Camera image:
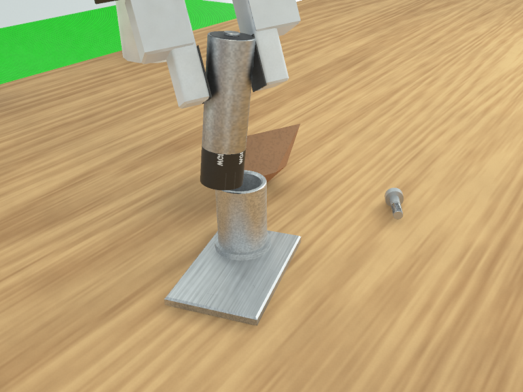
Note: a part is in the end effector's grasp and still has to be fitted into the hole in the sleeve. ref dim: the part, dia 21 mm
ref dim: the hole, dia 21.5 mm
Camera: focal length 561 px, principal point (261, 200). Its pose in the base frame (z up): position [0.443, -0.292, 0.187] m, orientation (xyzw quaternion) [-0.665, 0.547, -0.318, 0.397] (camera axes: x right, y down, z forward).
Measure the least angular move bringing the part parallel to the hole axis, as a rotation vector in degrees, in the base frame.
[-5, -4, 0]
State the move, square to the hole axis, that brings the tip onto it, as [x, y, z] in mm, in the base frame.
[16.4, -5.5, 0.0]
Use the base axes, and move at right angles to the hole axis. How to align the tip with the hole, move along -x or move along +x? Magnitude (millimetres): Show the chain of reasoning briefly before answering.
Move right ≈ 9.6 mm, along [0.26, -0.96, 0.00]
Move farther from the camera ≈ 14.4 mm, along [0.96, 0.26, 0.00]
x: 9.6 × 0.26 + 14.4 × 0.96 = 16.3 mm
Final answer: 16.3 mm +x
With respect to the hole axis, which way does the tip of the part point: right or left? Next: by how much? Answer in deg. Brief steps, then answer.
Tip at (221, 181)
50 mm back along its center line: (228, 80)
If it were straight, that would be at (216, 81)
The difference has a component of 12.3 px right
At about 2.24 px/mm, that's 12.3 / 2.24 = 5.5 mm
Its upper end leans asin(5.5 / 50) = 6° that way, so its tip points left
Final answer: 6° left
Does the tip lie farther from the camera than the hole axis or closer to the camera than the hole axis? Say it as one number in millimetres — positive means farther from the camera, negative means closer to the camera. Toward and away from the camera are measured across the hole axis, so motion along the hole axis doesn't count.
-14.4
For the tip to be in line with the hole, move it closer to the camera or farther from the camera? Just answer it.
Farther
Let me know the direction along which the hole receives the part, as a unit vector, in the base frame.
[0.00, 0.00, -1.00]
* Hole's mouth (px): (240, 181)
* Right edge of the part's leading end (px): (242, 183)
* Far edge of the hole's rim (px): (239, 172)
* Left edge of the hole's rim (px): (219, 181)
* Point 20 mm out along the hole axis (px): (239, 145)
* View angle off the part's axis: 66°
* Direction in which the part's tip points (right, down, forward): [-0.09, 0.90, 0.43]
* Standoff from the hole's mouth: 7.2 mm
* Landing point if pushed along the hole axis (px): (222, 194)
